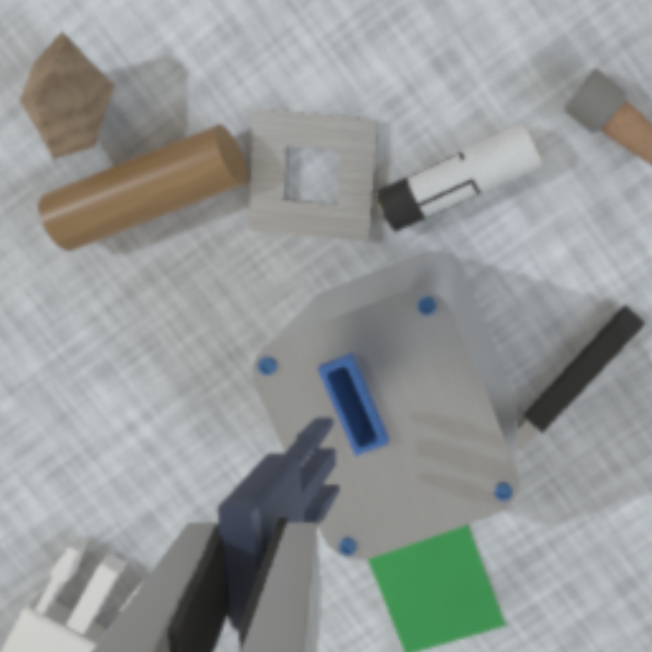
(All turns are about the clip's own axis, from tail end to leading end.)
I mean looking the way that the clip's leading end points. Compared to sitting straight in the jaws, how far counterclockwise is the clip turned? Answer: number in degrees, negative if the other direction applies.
+3.5
